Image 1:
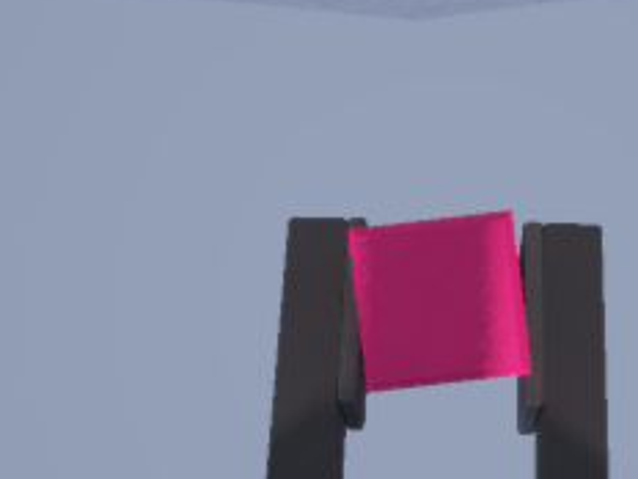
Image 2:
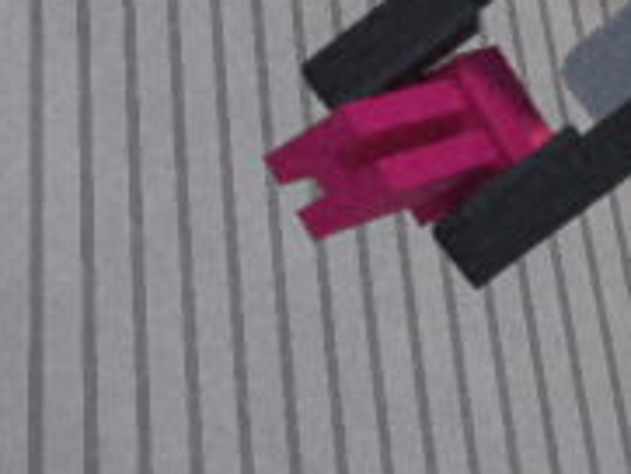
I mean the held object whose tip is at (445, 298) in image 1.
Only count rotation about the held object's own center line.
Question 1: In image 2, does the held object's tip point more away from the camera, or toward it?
Toward
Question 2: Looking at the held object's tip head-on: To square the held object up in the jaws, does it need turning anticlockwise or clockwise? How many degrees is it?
8.1° anticlockwise
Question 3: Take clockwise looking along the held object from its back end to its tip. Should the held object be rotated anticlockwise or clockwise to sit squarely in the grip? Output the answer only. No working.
Clockwise
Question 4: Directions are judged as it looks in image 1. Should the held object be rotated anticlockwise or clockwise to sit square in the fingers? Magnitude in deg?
8.1° clockwise
